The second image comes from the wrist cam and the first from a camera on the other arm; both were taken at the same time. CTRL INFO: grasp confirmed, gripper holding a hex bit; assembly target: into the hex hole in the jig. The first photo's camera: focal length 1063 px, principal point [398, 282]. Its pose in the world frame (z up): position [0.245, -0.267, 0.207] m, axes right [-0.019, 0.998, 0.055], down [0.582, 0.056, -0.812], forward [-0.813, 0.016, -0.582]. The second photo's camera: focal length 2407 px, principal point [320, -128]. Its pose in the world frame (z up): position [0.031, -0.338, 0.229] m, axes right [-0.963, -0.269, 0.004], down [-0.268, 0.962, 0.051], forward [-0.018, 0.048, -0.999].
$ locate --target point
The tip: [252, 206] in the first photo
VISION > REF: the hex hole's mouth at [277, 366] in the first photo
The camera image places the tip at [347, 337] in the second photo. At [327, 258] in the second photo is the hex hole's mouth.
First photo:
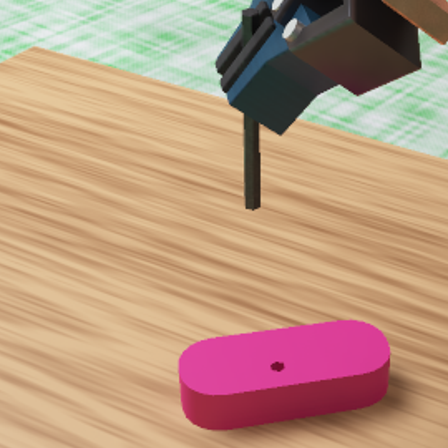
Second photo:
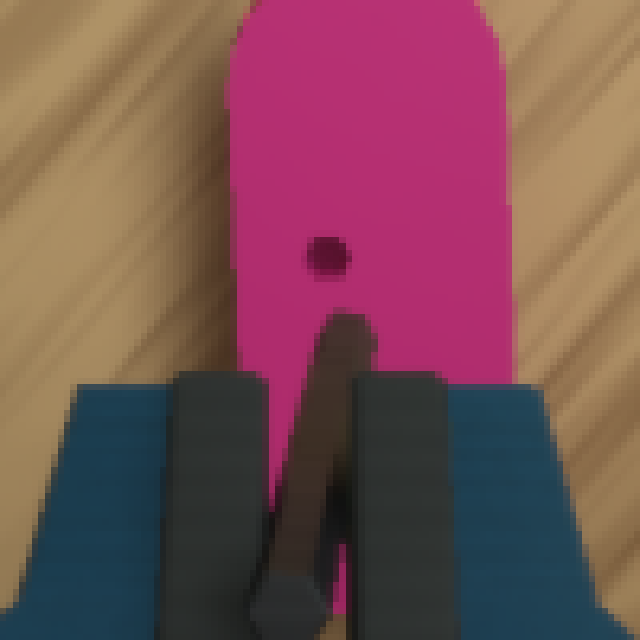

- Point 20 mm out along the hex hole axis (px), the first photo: [277, 309]
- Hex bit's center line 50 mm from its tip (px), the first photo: [250, 21]
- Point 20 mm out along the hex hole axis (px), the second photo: [328, 309]
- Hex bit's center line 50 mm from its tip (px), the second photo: [290, 596]
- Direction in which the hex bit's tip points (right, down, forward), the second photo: [0.07, -0.06, 1.00]
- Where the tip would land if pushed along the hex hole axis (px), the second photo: [338, 196]
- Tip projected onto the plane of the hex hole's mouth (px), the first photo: [257, 366]

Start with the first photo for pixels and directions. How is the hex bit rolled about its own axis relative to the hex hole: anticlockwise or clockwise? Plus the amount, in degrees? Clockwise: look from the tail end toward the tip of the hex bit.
Can't tell exactly from this view: probably between 8° clockwise and 24° anticlockwise. A closer look or another angle would help.

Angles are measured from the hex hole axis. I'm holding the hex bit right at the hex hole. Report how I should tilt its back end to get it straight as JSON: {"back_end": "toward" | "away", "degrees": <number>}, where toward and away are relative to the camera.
{"back_end": "away", "degrees": 4}

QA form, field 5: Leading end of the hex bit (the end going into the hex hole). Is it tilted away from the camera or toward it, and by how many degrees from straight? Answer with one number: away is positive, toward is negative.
4°

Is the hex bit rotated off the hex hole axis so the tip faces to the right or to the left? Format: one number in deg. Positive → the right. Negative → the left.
-1

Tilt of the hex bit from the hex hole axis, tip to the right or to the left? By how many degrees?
Left, 1°
